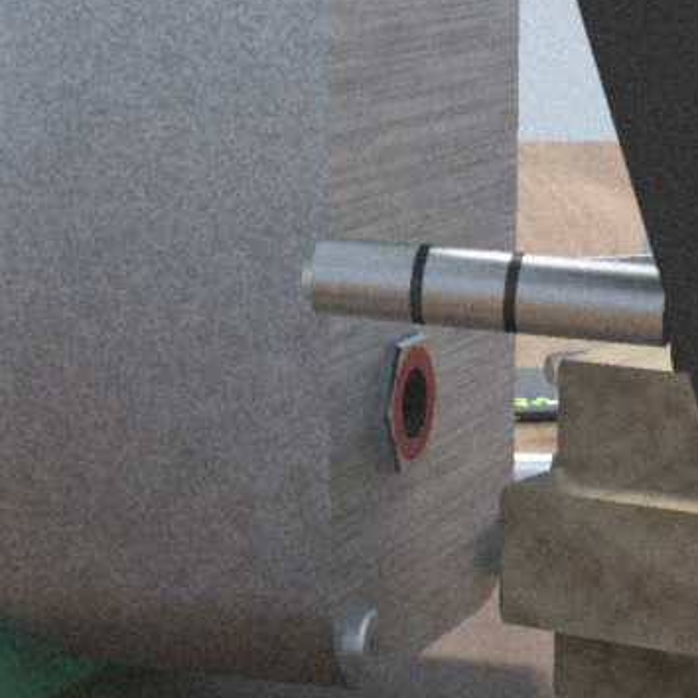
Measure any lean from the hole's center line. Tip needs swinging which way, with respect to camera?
Away from the camera.

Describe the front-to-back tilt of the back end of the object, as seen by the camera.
Leaning away from the camera

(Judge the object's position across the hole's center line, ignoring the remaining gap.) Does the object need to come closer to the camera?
No.

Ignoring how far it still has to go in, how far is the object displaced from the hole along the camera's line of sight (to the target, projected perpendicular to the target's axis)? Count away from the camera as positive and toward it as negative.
-34 mm

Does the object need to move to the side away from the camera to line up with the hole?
Yes

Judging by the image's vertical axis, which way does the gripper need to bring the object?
Down

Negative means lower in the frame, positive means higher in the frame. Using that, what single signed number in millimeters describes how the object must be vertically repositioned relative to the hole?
-10 mm

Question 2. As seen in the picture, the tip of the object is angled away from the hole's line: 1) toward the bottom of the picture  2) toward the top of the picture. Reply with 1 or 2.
2

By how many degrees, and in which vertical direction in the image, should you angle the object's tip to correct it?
2° down

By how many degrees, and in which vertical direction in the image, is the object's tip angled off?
2° up
